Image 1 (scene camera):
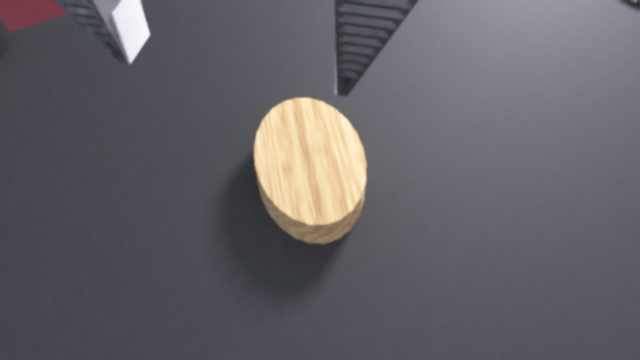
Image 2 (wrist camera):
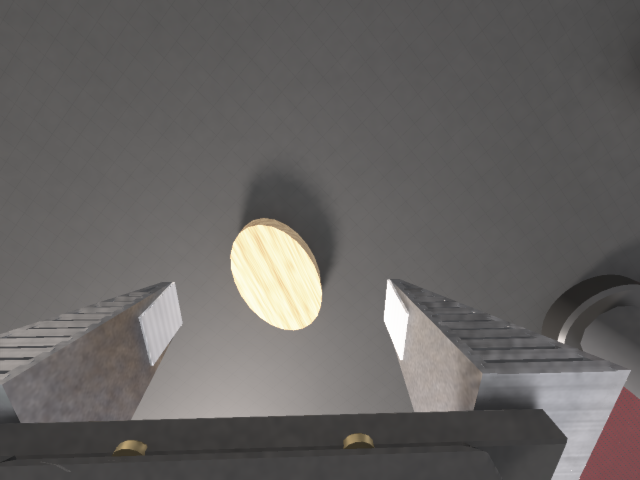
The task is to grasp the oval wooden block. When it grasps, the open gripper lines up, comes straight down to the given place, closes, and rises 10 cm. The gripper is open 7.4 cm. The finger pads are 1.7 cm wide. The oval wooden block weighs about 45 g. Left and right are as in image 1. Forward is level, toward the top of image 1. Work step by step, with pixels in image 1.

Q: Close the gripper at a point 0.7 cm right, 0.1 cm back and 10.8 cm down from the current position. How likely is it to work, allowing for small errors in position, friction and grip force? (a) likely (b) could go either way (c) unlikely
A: Open fingertips: (207, 216) and (346, 242)
Their height above the table: 0.7 cm
Way in: clear.
The fingers overlap it by 1.1 cm from their tips.
They only catch its edge, so the first finger pushes it aside.
Answer: c
